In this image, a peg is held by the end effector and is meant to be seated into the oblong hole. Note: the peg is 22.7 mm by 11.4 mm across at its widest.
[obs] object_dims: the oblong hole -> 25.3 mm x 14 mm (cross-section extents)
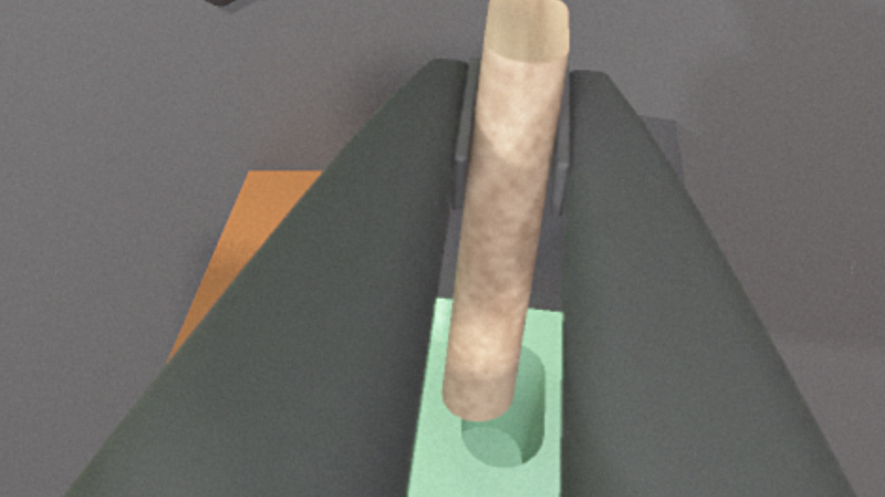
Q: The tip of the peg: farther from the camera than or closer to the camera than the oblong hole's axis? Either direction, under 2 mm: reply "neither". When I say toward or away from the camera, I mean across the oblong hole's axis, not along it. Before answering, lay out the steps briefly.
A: Tip at (480, 365), oblong hole at (505, 400)
Gap along the axis ≈ 10.2 mm
Pushed straight in, it lands at (470, 406)
Its miss has a component of 13.1 px closer to the camera
Scale that way ≈ 5.05 px/mm
Offset = 13.1 / 5.05 = 2.6 mm
So: closer
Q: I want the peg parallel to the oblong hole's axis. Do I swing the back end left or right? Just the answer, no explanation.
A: right
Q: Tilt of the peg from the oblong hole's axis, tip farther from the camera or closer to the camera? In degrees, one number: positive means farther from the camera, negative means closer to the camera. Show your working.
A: Tip at (480, 365)
50 mm back along its center line: (516, 105)
If it were straight, that would be at (536, 127)
The difference has a component of 18.4 px farther from the camera
At about 4.23 px/mm, that's 18.4 / 4.23 = 4.3 mm
Its back end leans asin(4.3 / 50) = 5° that way, so its tip points closer to the camera
So: -5
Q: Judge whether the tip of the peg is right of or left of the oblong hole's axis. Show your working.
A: Tip at (480, 365), oblong hole at (505, 400)
Gap along the axis ≈ 10.2 mm
Pushed straight in, it lands at (470, 406)
Its miss has a component of 31.9 px left
Scale that way ≈ 5.87 px/mm
Offset = 31.9 / 5.87 = 5.4 mm
So: left
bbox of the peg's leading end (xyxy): [441, 317, 516, 420]
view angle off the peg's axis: 45°
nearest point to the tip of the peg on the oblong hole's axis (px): (515, 360)
